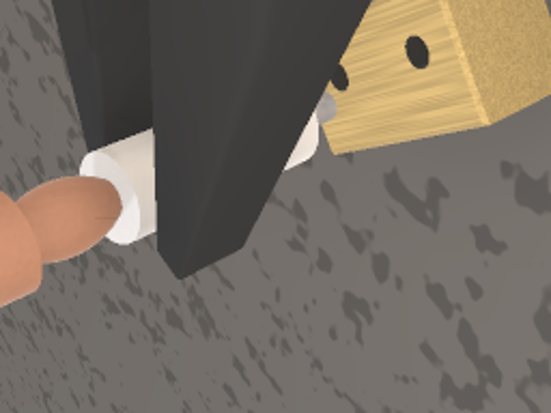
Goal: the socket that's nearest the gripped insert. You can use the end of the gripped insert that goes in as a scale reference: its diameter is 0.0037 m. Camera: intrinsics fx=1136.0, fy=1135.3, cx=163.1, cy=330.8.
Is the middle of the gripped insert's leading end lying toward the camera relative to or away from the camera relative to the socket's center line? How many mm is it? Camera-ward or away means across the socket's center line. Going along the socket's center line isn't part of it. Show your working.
Tip at (325, 105), socket at (417, 52)
Gap along the axis ≈ 15.1 mm
Pushed straight in, it lands at (422, 60)
Its miss has a component of 1.4 px toward the camera
Scale that way ≈ 5.16 px/mm
Offset = 1.4 / 5.16 = 0.3 mm
Final answer: toward, 0.3 mm
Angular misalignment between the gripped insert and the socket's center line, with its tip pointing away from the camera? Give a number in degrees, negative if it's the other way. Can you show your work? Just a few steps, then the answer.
If it were straight, the gripped insert would be seen about 58° from end-on
It's seen about 47° from end-on
Its rear end leans 58 - 47 = 11° toward the camera, so its tip points away from the camera
Final answer: 11
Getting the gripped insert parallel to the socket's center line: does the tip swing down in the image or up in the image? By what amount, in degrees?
up, 1 degree
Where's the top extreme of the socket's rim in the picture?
(410, 36)
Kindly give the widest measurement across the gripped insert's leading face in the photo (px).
31 px
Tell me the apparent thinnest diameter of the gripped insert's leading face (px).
21 px
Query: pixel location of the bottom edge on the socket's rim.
(423, 68)
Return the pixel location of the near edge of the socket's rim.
(427, 47)
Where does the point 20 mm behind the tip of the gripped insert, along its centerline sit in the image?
(199, 159)
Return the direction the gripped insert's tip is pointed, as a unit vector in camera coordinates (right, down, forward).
[0.76, -0.40, 0.51]
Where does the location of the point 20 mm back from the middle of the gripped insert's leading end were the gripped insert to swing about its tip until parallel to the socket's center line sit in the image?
(185, 171)
